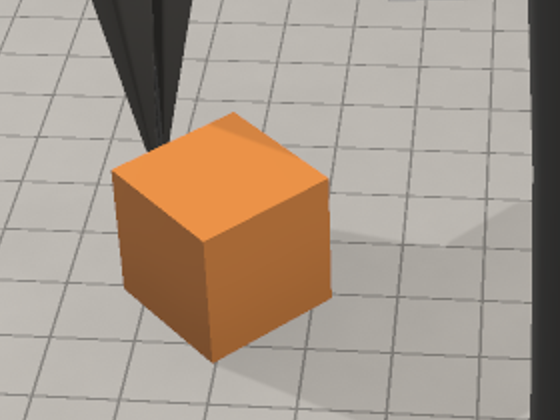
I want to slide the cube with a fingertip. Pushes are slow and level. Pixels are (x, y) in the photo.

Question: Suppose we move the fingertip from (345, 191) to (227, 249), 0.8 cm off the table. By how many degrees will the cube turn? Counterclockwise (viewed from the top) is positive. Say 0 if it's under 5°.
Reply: 17
